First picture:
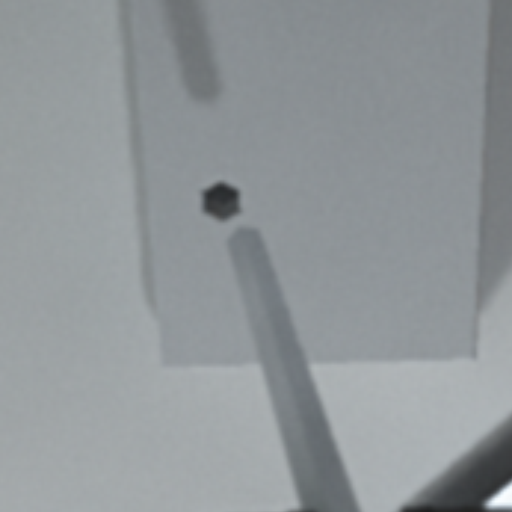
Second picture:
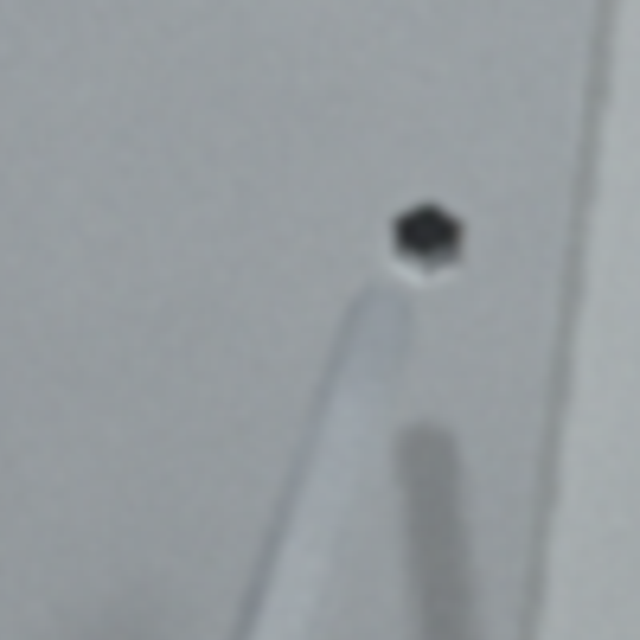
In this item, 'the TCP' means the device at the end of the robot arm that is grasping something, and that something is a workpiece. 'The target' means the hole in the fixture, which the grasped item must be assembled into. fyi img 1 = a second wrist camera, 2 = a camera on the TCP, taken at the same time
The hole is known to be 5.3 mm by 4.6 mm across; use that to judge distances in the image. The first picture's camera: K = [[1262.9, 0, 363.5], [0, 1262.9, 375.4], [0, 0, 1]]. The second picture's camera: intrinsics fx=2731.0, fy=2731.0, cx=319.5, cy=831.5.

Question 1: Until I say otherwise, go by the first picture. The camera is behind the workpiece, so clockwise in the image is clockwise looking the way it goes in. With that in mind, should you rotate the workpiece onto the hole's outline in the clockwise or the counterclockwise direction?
Rotate it in the clockwise direction.

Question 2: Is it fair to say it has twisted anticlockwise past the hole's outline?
Yes

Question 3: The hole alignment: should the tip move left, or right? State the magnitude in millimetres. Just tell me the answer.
3 mm left

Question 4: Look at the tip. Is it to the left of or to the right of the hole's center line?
Right

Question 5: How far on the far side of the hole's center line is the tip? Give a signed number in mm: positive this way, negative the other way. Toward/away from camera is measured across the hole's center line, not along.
-1

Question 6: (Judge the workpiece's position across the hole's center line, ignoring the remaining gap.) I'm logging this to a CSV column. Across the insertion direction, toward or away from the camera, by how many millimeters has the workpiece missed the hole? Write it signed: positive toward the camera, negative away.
1

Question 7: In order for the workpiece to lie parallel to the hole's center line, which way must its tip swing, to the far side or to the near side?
Near side

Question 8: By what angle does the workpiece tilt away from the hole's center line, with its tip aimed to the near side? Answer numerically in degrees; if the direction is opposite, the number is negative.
-4
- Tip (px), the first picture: (245, 243)
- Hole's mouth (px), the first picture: (221, 200)
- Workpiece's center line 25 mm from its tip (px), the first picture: (270, 322)
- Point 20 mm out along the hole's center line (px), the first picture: (214, 259)
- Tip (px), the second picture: (381, 315)
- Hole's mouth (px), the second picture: (426, 243)
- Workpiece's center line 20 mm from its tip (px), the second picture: (343, 434)
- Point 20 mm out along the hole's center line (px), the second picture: (438, 333)
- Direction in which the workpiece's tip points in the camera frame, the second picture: [0.13, -0.50, 0.86]
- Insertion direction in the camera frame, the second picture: [0.00, -0.47, 0.88]
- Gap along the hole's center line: 16 mm
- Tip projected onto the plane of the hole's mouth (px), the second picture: (375, 245)
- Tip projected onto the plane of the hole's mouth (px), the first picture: (248, 196)

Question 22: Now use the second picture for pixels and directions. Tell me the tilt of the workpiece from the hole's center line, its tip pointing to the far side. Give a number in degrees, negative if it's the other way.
-1
